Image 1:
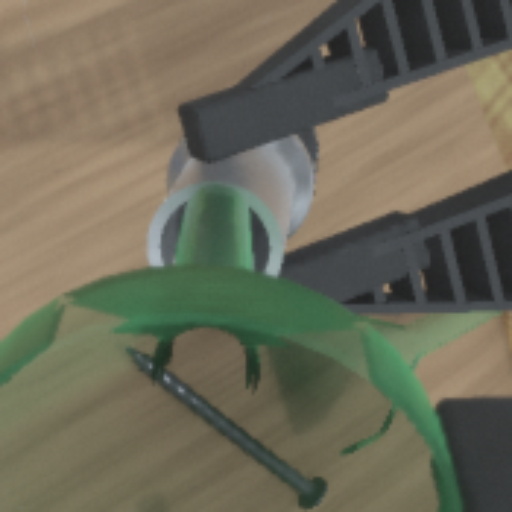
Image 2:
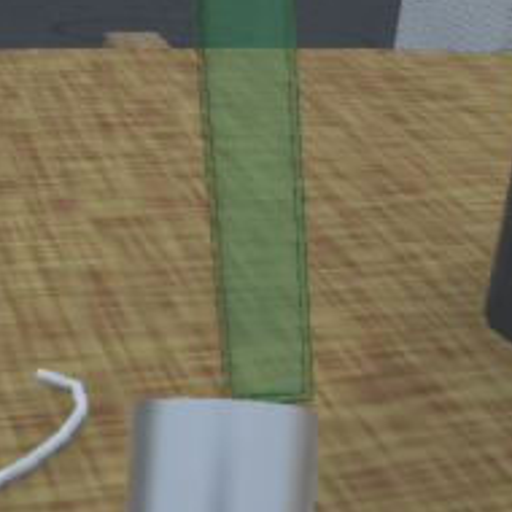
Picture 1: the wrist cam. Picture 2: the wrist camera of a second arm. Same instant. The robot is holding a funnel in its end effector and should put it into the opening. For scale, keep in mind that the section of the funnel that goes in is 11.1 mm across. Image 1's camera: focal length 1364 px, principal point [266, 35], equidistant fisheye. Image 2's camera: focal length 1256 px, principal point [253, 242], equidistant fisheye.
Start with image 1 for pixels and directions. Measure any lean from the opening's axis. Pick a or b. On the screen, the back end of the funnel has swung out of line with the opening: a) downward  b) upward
a
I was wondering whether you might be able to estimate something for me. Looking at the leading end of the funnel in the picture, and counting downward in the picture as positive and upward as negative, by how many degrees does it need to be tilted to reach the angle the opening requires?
+5°
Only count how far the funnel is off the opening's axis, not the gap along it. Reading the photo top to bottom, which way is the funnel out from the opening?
Toward the top
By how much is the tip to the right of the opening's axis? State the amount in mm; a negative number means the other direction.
0
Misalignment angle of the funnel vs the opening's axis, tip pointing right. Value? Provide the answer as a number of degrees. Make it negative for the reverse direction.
-4
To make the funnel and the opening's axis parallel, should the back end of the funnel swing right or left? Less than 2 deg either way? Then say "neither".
Left
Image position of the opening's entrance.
[214, 248]
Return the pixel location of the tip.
[217, 215]
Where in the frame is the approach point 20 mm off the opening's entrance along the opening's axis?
[198, 288]
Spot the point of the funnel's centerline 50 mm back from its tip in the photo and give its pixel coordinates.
[205, 372]
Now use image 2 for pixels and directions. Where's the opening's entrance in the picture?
[224, 409]
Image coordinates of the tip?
[269, 403]
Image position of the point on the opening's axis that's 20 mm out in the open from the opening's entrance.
[233, 216]
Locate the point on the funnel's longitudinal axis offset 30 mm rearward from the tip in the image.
[250, 111]
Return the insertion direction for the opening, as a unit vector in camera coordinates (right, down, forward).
[-0.05, 0.97, -0.24]
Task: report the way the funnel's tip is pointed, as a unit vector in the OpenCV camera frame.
[0.06, 0.98, -0.19]
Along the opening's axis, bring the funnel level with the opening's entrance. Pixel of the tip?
[268, 409]
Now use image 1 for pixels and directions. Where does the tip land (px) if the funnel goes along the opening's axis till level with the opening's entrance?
[217, 214]
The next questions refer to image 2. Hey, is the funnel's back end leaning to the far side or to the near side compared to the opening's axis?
Near side
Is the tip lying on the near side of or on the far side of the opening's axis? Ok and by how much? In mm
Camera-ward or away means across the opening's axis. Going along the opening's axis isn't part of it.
Near side, 2 mm
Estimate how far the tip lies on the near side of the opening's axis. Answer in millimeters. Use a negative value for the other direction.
2
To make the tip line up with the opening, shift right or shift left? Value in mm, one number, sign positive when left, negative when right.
4
